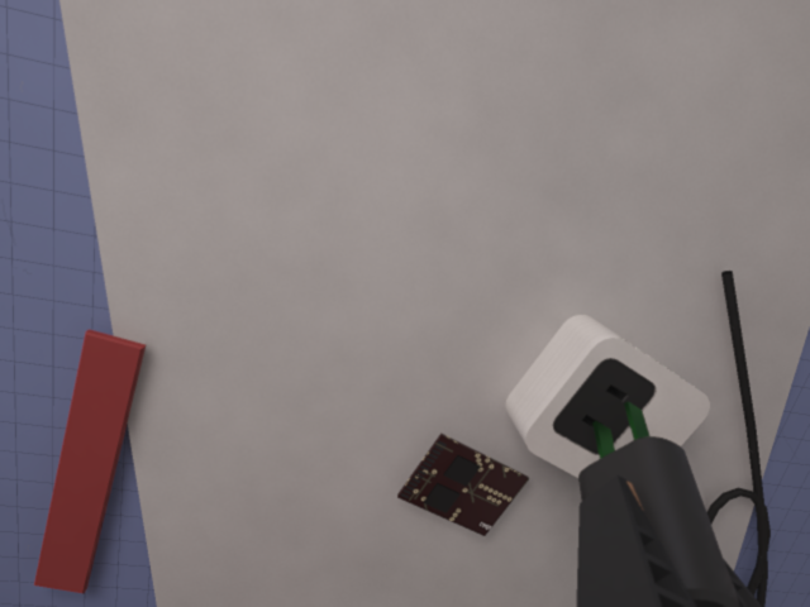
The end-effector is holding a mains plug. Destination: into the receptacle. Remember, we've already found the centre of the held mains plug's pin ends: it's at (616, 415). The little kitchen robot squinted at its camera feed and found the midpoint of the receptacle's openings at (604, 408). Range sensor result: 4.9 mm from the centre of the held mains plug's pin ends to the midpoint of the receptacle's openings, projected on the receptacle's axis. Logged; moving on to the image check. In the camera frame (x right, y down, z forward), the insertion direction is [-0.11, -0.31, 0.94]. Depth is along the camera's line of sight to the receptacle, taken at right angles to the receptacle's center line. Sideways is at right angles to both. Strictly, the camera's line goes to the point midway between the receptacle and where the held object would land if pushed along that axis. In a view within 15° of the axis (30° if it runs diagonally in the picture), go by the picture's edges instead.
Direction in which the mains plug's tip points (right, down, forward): [0.14, -0.61, 0.78]
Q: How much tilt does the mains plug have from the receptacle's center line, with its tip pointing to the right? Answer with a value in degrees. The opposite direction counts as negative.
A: 24
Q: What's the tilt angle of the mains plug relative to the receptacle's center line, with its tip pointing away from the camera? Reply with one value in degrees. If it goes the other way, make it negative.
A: -5
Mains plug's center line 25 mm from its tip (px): (634, 487)
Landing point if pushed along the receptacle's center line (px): (608, 408)
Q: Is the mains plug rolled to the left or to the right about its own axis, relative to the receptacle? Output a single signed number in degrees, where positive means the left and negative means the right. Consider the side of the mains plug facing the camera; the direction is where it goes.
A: 0
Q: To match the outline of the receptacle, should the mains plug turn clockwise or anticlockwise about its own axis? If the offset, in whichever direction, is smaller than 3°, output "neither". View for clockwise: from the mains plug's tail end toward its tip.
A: neither
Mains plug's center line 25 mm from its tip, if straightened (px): (665, 464)
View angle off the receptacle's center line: 41°
